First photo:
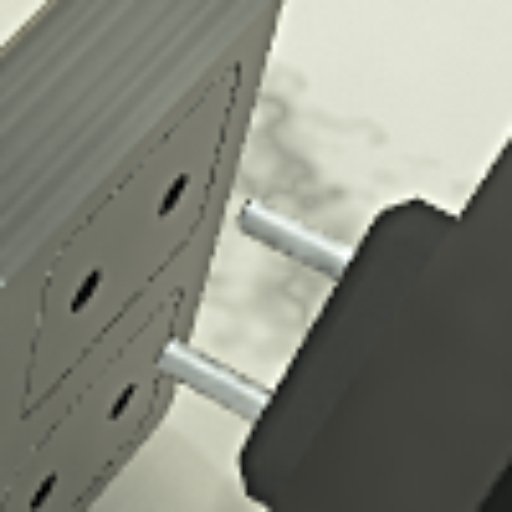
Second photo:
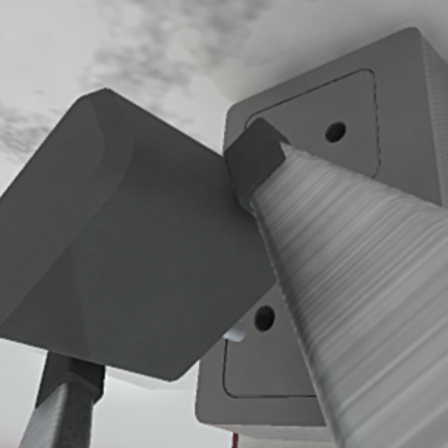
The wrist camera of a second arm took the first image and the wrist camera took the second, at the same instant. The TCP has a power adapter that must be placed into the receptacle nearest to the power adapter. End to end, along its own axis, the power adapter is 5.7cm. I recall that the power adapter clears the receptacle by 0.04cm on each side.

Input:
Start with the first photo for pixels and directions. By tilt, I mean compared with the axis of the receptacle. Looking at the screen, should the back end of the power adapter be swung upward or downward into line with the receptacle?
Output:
downward
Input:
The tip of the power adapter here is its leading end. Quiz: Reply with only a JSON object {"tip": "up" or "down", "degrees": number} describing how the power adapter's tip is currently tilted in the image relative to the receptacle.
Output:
{"tip": "down", "degrees": 2}
